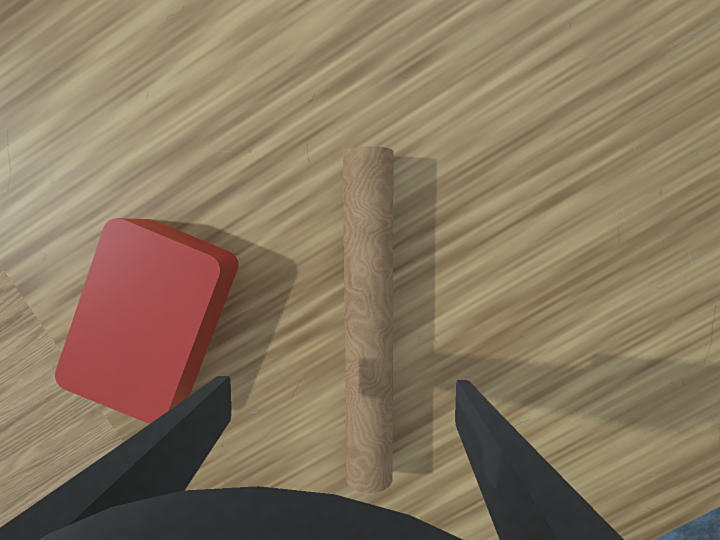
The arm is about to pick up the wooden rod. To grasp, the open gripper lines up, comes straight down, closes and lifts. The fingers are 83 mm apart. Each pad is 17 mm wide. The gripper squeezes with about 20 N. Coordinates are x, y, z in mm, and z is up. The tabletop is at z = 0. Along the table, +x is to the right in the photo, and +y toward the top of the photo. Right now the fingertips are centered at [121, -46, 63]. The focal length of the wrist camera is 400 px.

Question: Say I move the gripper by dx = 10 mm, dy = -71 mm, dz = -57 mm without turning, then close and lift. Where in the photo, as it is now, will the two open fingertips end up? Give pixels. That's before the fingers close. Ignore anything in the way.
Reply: [292, 478] and [448, 482]

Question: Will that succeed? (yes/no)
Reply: yes

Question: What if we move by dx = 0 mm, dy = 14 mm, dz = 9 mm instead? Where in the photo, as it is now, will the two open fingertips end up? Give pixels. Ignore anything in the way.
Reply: [220, 370] and [462, 374]
